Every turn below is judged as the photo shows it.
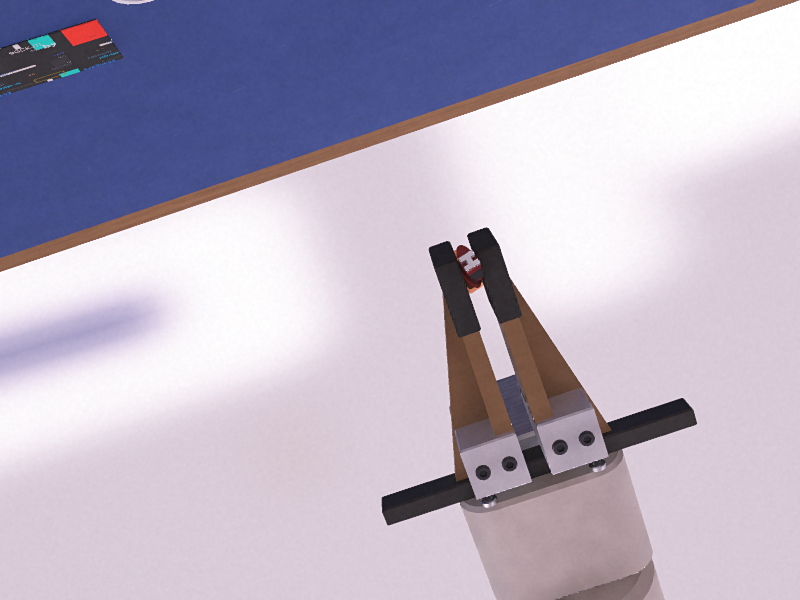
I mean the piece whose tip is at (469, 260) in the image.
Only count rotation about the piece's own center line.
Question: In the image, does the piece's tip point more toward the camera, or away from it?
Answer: toward
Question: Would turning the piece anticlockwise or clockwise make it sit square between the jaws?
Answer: clockwise
